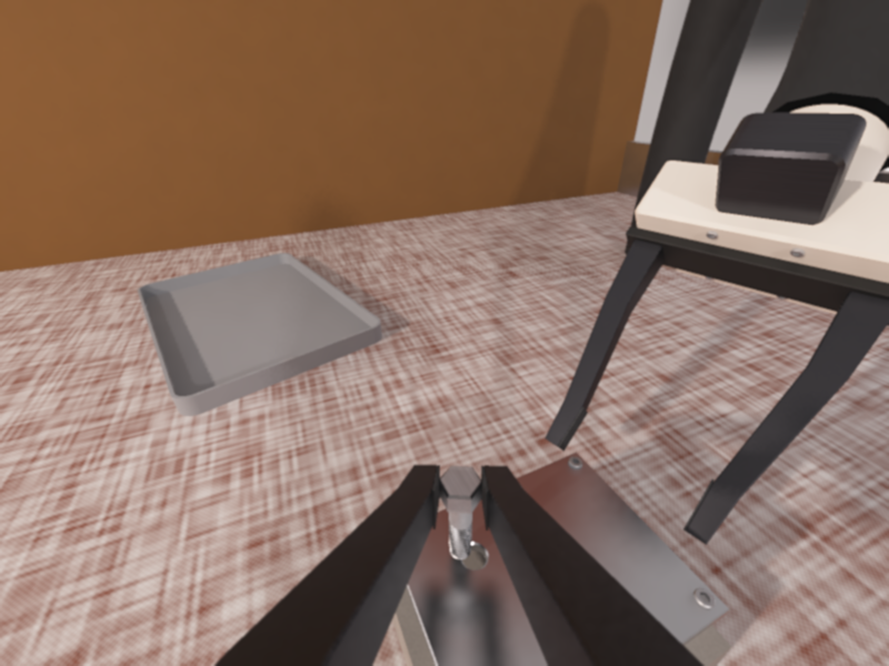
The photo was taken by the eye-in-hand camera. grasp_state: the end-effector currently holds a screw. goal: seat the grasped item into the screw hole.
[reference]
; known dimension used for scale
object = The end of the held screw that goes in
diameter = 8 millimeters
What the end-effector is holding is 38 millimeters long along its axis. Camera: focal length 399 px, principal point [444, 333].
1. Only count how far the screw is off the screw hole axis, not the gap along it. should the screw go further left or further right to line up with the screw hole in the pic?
further right
